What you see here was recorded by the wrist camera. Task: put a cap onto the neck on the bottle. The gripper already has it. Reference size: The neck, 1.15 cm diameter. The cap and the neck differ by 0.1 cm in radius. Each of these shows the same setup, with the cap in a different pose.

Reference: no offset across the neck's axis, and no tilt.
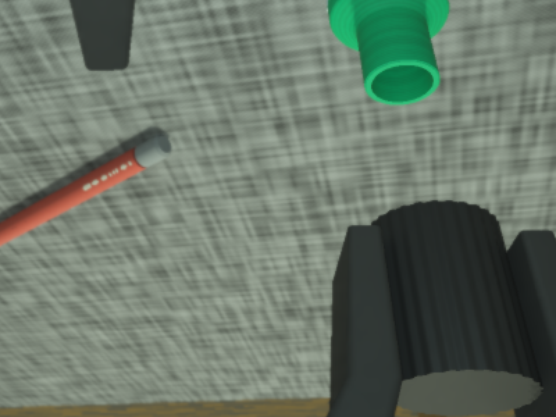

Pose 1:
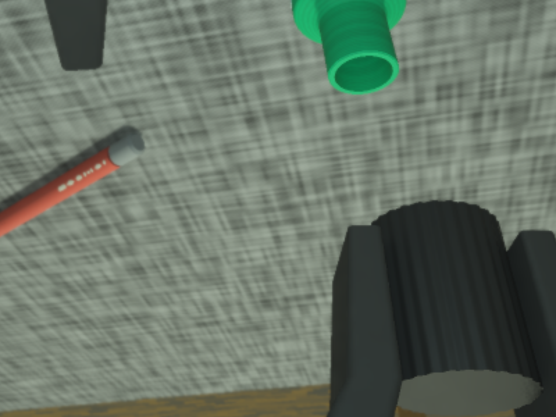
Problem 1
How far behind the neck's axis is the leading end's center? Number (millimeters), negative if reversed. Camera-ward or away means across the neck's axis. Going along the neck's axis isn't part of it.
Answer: -2.0
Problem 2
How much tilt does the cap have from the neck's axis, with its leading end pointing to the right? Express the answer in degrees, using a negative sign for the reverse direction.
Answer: 3
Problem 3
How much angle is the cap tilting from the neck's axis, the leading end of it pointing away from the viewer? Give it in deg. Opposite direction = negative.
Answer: 1
